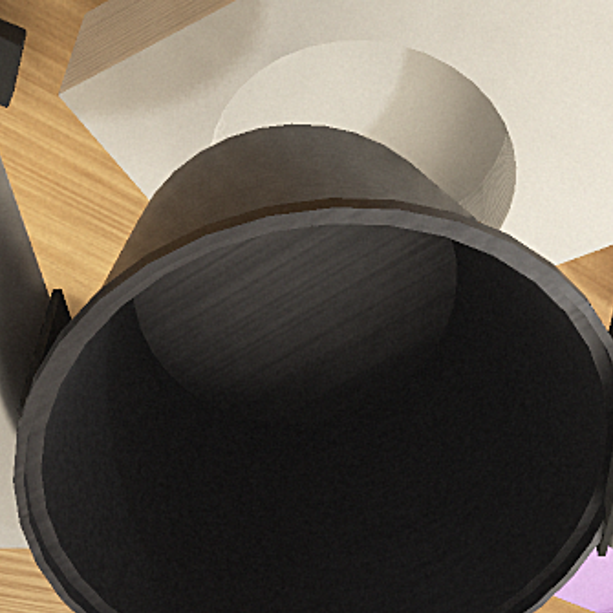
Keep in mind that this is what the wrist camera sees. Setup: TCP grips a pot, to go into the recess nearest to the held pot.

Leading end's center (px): (298, 289)
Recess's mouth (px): (363, 183)
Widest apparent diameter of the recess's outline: 307 px
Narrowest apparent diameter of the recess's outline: 253 px
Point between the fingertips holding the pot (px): (345, 495)
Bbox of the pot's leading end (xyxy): [125, 125, 461, 424]
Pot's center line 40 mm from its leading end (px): (333, 468)
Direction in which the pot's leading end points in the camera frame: [-0.17, -0.64, 0.74]
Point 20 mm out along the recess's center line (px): (360, 267)
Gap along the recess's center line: 30 mm
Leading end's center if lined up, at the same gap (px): (358, 317)
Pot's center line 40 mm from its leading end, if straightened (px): (277, 526)

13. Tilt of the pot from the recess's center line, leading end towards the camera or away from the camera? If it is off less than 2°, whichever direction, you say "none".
Away

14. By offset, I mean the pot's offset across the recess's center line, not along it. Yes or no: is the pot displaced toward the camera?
Yes

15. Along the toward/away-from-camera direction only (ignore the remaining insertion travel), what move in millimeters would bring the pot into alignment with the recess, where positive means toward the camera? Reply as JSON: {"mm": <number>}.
{"mm": -4}

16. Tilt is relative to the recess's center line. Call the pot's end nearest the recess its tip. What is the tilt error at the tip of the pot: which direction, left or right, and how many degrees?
Left, 8.7°

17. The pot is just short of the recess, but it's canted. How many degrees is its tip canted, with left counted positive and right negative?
+8.7°
